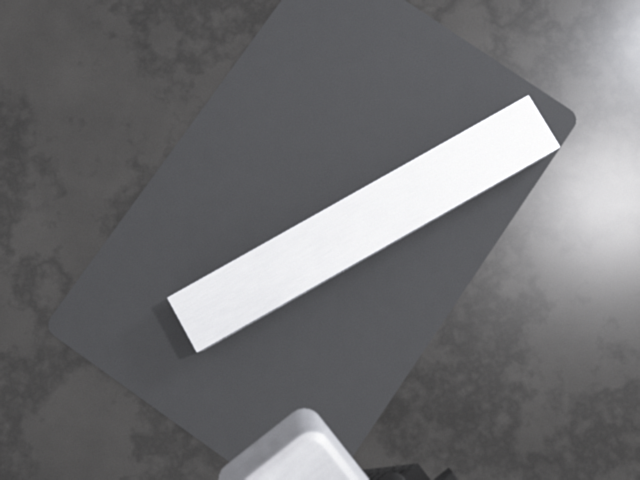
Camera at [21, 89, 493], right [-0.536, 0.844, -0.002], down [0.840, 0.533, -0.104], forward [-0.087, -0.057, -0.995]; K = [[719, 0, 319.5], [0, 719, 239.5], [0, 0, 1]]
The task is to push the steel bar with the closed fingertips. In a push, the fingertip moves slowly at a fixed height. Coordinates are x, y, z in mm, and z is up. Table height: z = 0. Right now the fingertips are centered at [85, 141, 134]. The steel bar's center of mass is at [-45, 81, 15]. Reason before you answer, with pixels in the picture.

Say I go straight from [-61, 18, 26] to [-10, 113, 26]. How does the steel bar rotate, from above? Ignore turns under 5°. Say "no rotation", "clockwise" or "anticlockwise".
Center of mass: [364, 224]
Path: [297, 152] to [378, 294]
Looking along the push, its line passes 16 mm right of the center of mass.
Pushing on the right turns it counterclockwise.
Answer: anticlockwise
